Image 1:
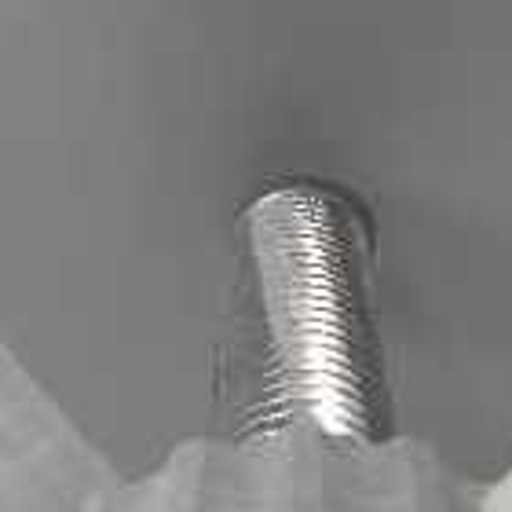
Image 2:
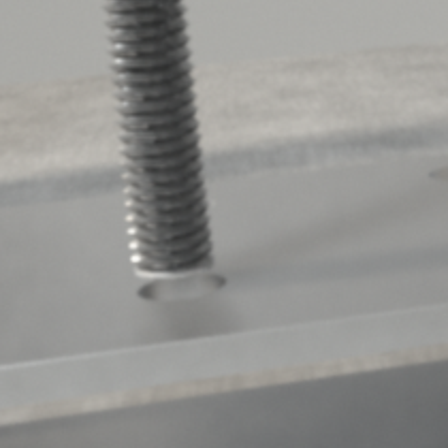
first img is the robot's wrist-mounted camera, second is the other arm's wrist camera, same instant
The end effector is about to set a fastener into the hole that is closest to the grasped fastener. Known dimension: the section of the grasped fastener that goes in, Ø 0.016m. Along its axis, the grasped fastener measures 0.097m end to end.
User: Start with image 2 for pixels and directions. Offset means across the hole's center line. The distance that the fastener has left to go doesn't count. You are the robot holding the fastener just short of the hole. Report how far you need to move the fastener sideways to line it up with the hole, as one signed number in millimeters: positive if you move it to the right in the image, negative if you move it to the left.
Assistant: +0.9 mm
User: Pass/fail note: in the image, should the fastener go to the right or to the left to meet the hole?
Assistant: To the right
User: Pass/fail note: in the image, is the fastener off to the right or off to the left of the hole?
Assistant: Off to the left
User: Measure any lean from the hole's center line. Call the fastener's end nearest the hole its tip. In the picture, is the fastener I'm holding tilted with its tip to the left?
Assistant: Yes
